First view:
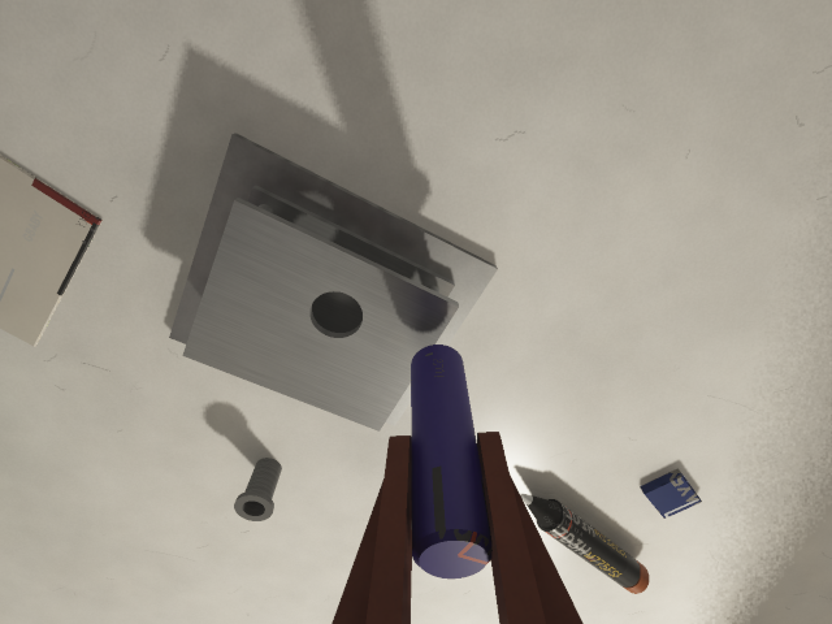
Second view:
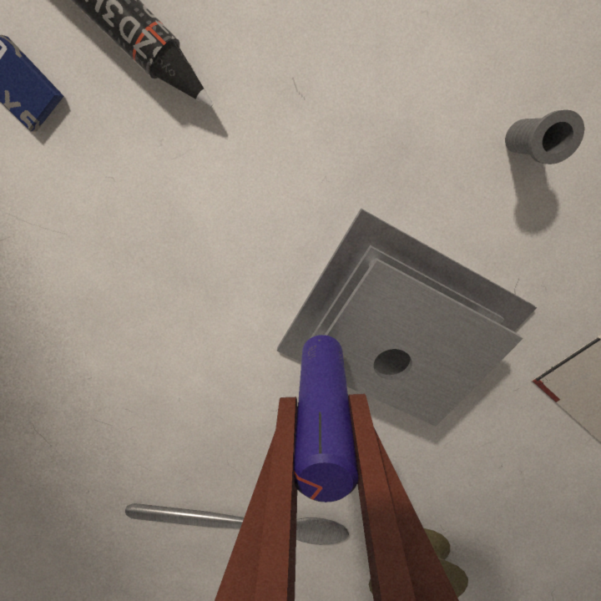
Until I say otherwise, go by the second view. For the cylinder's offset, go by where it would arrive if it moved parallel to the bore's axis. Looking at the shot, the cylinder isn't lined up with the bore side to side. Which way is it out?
Left
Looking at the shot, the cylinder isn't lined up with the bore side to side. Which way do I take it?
Right
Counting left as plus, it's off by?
26.3 mm
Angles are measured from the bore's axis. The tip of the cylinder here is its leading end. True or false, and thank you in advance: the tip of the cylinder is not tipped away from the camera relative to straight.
False
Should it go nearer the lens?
No
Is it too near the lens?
Yes
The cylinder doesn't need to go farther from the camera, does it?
Yes, it does.
